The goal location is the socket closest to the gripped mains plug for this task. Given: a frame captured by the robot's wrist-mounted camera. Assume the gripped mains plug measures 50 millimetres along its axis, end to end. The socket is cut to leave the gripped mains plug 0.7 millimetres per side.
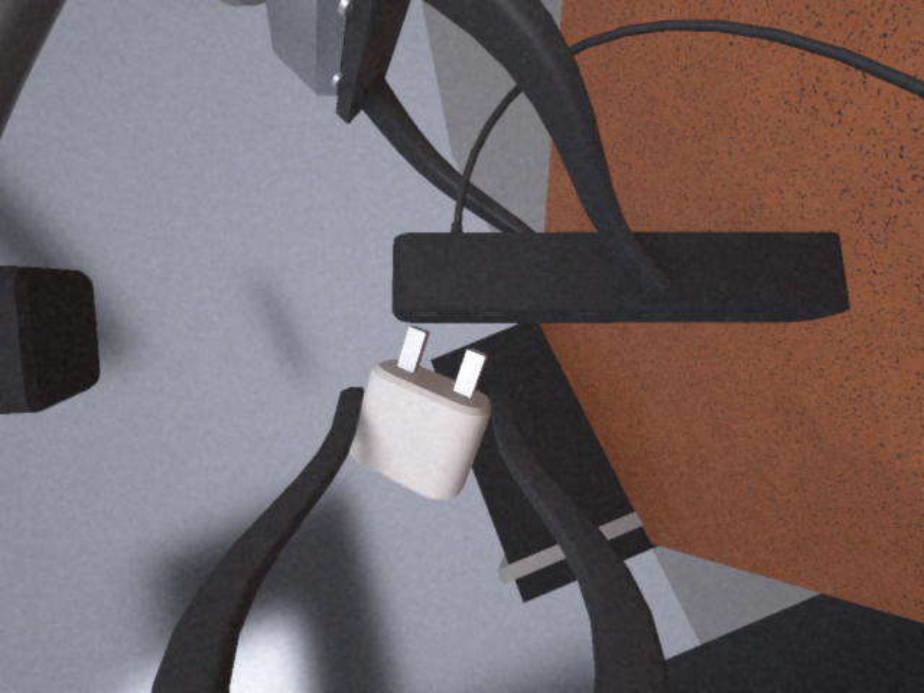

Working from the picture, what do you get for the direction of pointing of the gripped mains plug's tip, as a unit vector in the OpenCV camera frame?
[0.31, -0.93, -0.20]

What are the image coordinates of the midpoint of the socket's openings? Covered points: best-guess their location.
(457, 314)

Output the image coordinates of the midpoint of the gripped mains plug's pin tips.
(448, 339)

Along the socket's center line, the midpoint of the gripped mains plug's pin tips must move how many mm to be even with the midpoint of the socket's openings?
6.5 mm

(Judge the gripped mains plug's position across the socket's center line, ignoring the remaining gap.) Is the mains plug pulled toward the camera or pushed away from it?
pushed

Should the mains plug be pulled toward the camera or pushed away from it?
pulled

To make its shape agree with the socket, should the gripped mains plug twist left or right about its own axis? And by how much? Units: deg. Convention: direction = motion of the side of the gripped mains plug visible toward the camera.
Right, 16.2 deg

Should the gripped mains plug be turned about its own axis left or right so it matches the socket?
Right

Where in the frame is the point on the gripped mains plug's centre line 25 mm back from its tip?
(426, 406)

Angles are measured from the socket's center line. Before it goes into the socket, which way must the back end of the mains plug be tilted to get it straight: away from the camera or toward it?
The back end must be tilted 21.6° toward the camera.

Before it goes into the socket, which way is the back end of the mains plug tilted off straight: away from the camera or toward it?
The back end is tilted 21.6° away from the camera.

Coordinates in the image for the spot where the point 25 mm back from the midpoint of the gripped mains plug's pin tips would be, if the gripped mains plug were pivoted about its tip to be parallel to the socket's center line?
(448, 414)

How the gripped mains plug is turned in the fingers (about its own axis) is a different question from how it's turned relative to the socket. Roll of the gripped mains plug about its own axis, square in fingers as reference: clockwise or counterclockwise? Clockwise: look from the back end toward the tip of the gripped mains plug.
Counterclockwise

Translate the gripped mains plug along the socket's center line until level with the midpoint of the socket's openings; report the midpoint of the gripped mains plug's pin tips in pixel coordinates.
(448, 320)

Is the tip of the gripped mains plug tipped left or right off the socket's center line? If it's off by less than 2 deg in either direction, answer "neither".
Right

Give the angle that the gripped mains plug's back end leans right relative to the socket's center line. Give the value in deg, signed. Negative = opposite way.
-18.1
